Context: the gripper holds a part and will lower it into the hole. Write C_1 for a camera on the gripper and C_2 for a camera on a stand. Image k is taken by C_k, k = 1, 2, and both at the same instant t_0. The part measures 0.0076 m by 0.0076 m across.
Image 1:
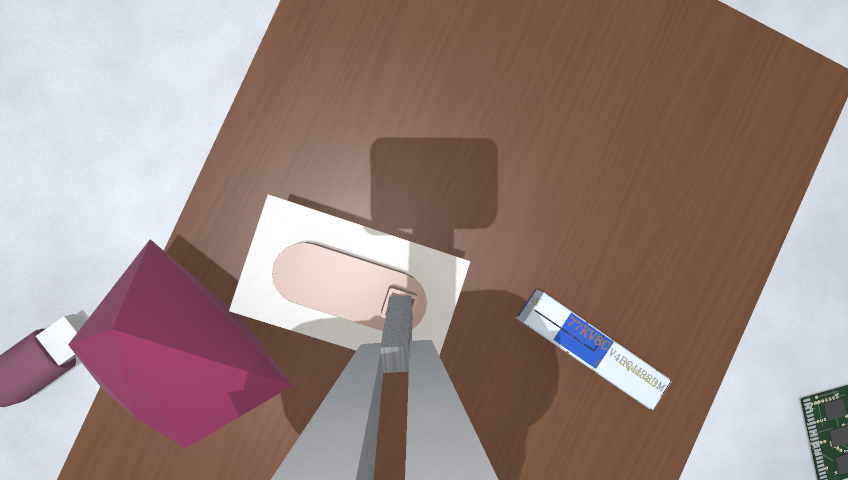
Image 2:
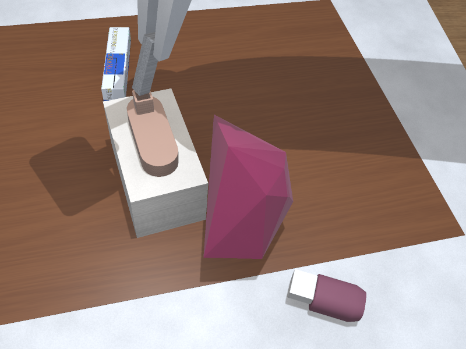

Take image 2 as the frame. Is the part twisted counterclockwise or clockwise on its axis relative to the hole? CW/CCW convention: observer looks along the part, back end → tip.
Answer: Counterclockwise
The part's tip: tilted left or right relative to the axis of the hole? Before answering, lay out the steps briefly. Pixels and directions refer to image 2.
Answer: Tip at (140, 90)
30 mm back along its center line: (150, 50)
If it were straight, that would be at (136, 51)
The difference has a component of 14.1 px right
At about 1.82 px/mm, that's 14.1 / 1.82 = 7.7 mm
Its back end leans asin(7.7 / 30) = 15° that way, so its tip points left
So: Left
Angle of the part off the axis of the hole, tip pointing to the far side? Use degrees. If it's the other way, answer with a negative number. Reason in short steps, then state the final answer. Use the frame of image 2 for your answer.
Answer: Tip at (140, 90)
30 mm back along its center line: (150, 50)
If it were straight, that would be at (136, 51)
The difference has a component of 1.5 px to the far side
At about 1.21 px/mm, that's 1.5 / 1.21 = 1.2 mm
Its back end leans asin(1.2 / 30) = 2° that way, so its tip points to the near side
So: -2
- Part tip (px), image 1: (401, 306)
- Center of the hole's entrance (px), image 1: (399, 307)
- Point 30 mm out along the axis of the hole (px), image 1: (404, 320)
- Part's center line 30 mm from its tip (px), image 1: (396, 345)
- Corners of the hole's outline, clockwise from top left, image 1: (392, 292), (414, 299), (407, 321), (384, 314)
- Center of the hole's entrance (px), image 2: (142, 94)
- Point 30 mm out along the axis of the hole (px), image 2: (138, 56)
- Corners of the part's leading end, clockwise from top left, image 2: (131, 87), (142, 84), (149, 92), (139, 96)
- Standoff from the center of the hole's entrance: 4.1 mm
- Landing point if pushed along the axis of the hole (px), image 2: (141, 95)
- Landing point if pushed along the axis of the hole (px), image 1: (400, 304)
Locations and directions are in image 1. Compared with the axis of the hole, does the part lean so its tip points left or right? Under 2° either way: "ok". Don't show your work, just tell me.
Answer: Right
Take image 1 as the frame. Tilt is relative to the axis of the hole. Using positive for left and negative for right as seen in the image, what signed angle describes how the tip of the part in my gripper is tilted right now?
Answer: -5°
